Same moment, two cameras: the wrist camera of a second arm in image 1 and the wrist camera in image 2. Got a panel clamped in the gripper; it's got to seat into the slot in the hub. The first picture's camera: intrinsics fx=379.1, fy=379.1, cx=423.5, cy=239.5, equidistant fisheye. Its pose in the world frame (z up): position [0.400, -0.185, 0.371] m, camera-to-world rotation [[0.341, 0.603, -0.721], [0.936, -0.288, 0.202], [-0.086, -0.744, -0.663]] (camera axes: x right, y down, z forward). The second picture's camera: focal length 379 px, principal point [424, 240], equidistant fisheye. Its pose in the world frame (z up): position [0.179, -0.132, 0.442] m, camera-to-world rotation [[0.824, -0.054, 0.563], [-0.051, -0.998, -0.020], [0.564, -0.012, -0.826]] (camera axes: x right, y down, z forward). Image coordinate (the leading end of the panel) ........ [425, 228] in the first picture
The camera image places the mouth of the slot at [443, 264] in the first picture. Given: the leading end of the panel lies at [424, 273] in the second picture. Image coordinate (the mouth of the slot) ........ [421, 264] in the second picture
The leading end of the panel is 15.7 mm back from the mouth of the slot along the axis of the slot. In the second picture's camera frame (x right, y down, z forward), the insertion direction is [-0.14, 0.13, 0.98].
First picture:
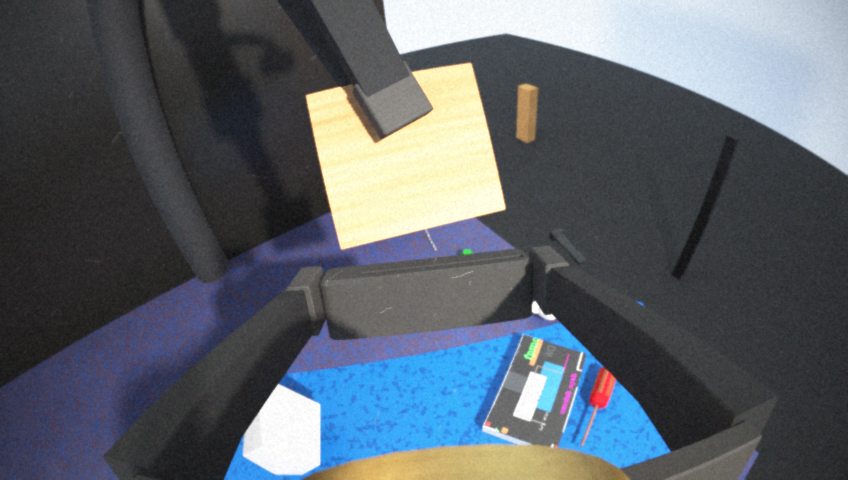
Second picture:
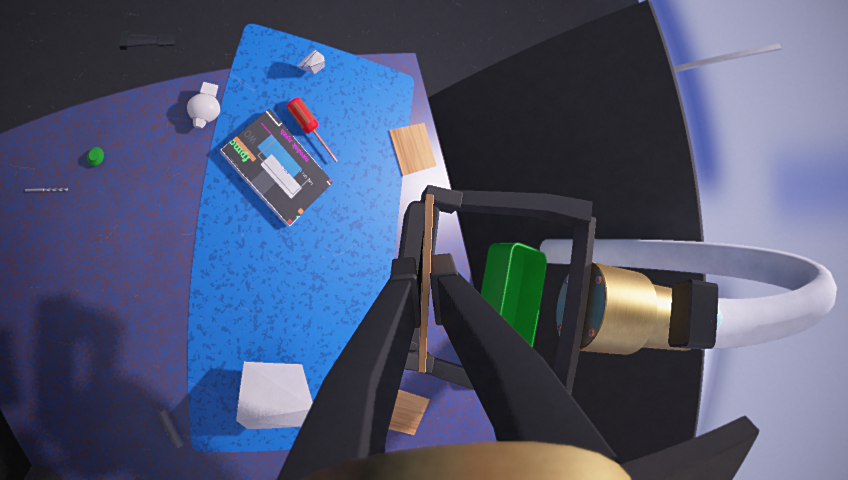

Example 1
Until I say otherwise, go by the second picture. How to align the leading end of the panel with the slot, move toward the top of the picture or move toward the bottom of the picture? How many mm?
5.9 mm up
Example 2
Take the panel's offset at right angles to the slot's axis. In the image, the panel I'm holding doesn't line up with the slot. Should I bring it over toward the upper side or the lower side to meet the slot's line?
upper
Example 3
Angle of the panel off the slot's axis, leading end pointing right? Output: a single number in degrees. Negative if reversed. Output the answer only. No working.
7
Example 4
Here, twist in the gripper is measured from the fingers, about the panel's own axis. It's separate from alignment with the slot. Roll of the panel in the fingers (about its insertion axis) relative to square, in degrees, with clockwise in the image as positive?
8°
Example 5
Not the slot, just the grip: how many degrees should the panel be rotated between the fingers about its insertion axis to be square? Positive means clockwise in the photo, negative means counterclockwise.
-8°
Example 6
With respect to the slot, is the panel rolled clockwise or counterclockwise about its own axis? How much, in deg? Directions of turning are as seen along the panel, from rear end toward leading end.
5° counterclockwise
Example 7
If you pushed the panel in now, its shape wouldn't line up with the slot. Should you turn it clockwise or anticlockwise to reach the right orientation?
Turn it clockwise.
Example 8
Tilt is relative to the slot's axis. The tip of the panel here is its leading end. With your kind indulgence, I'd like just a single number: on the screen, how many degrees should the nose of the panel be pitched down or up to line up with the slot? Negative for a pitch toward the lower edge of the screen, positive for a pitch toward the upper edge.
-7°
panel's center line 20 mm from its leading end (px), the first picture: [413, 178]
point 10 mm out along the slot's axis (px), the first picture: [441, 240]
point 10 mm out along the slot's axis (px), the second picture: [424, 263]
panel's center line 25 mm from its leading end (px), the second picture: [424, 277]
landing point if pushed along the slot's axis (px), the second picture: [420, 275]
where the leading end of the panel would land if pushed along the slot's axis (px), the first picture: [428, 266]
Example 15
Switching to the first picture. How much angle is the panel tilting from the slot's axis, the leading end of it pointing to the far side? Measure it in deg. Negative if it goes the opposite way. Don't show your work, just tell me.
-6
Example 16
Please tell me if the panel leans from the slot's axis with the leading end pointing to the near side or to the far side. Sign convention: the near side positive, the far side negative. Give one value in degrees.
6
